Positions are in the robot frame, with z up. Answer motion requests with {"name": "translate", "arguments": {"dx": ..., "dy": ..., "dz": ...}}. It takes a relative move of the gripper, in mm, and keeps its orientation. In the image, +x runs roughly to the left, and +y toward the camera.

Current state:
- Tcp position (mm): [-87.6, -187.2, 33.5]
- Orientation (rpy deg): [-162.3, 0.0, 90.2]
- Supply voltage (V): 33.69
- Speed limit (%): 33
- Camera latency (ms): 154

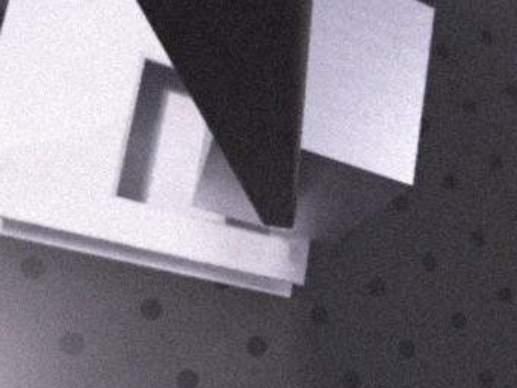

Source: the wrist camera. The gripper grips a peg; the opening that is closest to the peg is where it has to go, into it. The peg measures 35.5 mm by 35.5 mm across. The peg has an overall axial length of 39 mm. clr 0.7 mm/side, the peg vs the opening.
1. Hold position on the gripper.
{"name": "translate", "arguments": {"dx": 0.0, "dy": 0.0, "dz": 0.0}}
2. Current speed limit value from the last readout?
33%
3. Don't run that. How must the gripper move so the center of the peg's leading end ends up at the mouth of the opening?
{"name": "translate", "arguments": {"dx": 16.1, "dy": -1.1, "dz": -5.2}}
